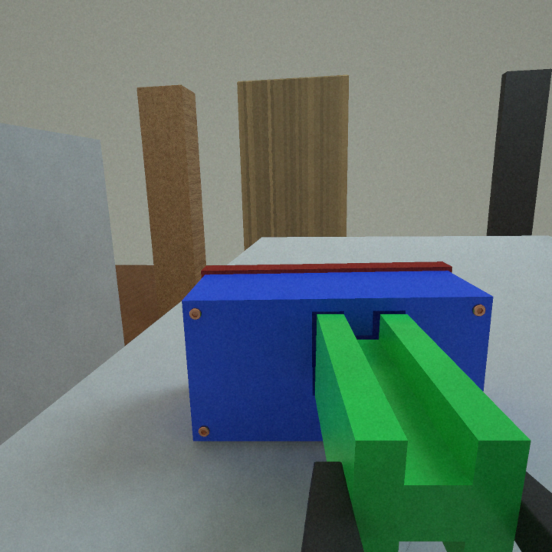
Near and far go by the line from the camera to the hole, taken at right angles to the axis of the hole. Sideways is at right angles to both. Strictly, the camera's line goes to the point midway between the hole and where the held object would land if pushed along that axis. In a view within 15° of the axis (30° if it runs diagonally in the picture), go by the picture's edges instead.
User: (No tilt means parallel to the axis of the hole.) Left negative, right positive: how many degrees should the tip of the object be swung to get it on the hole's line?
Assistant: 1.7°
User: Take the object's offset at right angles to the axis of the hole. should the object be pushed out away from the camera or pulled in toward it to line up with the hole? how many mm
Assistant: pushed out away from the camera, 2.2 mm
